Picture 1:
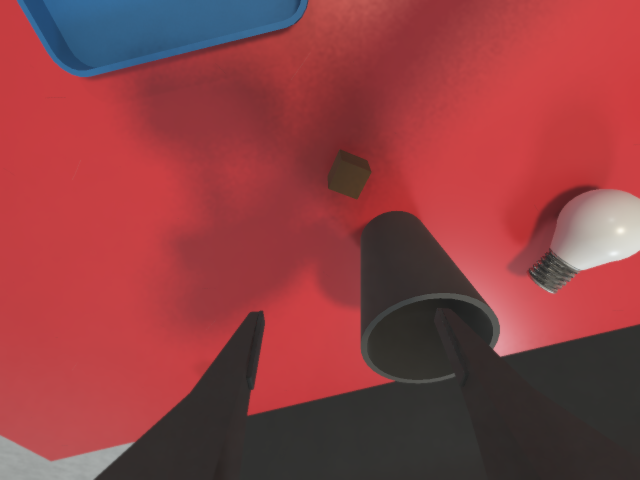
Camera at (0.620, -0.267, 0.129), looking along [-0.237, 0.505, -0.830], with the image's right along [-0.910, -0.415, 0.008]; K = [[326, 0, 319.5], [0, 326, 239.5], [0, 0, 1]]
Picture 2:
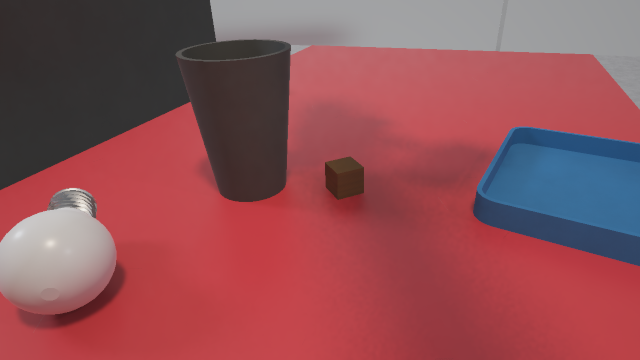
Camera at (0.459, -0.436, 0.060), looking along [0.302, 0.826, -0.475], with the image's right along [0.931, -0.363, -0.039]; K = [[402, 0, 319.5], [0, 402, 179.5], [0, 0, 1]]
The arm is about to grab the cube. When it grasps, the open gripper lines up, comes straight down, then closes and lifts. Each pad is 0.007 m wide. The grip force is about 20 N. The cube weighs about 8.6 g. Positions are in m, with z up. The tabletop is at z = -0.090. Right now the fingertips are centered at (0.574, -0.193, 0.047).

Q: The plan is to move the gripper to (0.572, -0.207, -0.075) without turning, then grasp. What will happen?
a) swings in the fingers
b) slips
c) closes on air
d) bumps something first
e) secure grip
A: b

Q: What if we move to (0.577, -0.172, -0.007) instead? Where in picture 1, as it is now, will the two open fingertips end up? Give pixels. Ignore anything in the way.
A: (258, 261) and (375, 259)

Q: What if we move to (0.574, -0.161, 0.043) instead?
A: (240, 358) and (387, 355)
